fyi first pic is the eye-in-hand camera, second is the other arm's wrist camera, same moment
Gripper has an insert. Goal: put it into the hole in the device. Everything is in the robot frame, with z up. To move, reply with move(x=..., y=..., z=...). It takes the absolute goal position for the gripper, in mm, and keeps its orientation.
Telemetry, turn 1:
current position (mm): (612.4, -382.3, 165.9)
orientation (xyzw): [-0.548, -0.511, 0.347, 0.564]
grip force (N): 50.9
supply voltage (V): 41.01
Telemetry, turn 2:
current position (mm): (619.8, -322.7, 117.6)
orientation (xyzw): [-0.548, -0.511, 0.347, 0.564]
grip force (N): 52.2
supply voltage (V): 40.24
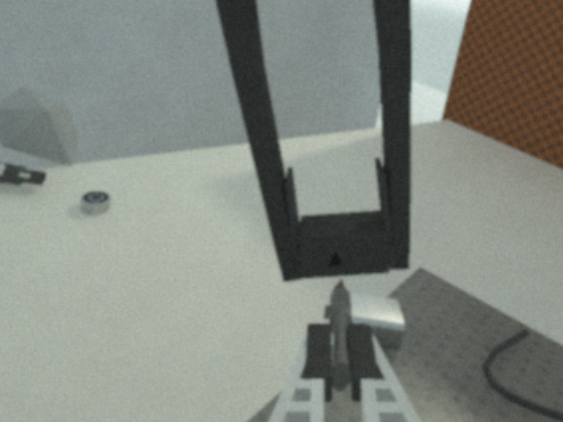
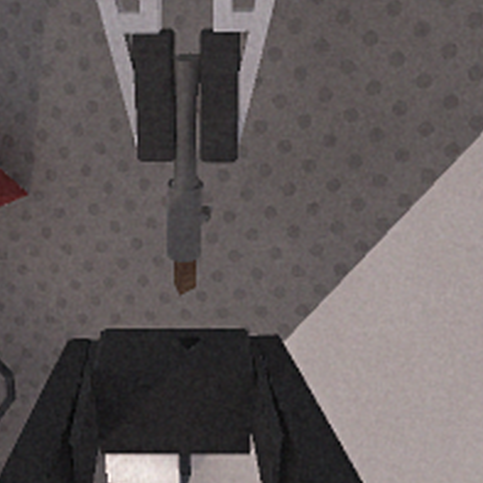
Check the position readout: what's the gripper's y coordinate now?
-322.7 mm
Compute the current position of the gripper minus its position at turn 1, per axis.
(7.4, 59.6, -48.3)
